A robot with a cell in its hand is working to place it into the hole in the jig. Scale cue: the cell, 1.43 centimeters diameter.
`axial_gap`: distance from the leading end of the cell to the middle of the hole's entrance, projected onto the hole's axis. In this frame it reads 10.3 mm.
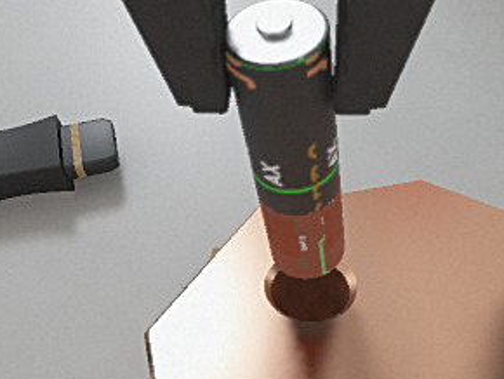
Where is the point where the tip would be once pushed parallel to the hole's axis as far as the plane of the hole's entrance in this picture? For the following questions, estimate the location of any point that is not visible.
(306, 282)

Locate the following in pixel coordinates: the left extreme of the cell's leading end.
(271, 248)

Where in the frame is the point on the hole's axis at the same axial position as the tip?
(312, 251)

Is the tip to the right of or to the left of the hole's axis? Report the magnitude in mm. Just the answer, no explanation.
left, 0.9 mm

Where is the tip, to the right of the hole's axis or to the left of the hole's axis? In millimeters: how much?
left, 0.9 mm

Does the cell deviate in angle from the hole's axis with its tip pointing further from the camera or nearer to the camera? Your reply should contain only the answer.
further

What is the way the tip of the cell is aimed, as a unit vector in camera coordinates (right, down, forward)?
[0.10, 0.57, 0.82]

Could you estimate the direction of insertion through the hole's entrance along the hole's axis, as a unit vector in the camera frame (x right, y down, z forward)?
[-0.02, 0.68, 0.73]

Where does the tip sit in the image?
(307, 248)

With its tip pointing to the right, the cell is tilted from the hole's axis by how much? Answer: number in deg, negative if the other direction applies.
6.5

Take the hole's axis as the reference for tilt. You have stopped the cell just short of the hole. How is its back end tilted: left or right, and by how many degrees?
Left, 6.5°

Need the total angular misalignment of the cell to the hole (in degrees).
10.7°
